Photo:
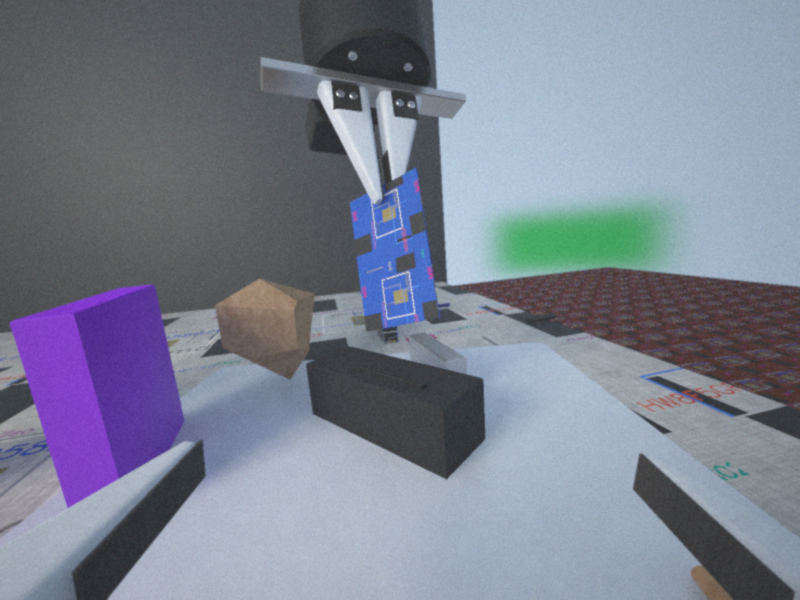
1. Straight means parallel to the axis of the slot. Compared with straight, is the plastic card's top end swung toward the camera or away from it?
The top end is swung away from the camera.

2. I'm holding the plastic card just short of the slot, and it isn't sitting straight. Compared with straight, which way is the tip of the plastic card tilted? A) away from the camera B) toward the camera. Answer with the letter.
B

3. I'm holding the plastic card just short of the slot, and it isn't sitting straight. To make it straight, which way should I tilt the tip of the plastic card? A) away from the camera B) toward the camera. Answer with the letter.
A

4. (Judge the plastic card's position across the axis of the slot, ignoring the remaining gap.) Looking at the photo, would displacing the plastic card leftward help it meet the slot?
Yes

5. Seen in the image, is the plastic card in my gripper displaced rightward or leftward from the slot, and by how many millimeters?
Rightward, 11.4 mm

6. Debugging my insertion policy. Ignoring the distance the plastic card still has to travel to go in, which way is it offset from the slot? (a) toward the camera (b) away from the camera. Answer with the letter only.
b

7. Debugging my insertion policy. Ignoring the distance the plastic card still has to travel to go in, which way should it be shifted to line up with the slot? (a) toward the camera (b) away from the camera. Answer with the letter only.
a

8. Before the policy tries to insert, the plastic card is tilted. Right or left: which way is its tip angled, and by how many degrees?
Right, 3 degrees
